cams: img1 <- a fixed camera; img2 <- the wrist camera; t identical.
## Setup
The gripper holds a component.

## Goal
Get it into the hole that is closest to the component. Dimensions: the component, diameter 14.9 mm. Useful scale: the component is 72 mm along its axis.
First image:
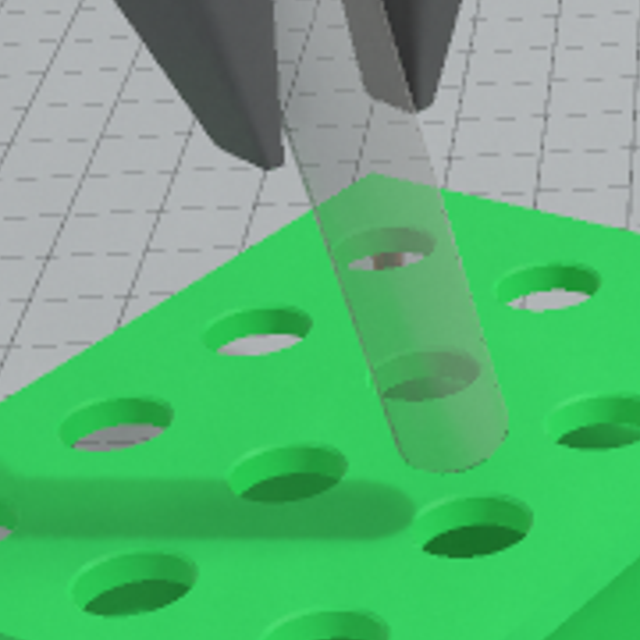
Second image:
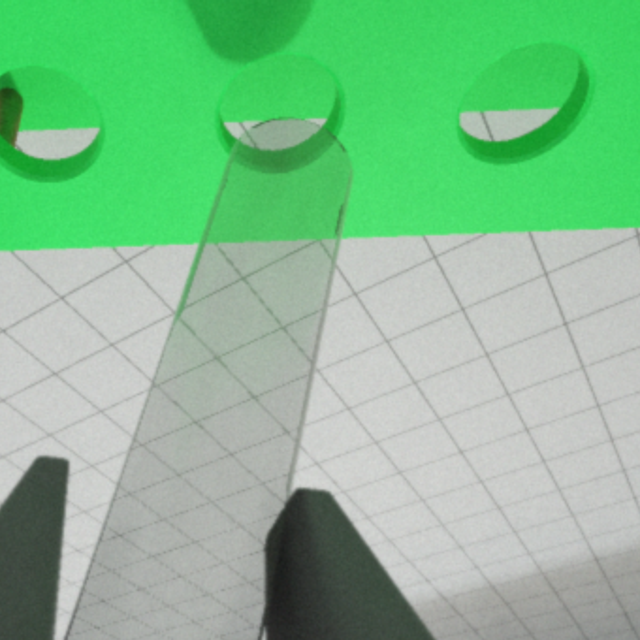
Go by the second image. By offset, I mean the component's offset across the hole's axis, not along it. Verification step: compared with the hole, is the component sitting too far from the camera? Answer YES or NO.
NO

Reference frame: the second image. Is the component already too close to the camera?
Yes

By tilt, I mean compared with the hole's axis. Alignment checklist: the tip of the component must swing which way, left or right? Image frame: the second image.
left
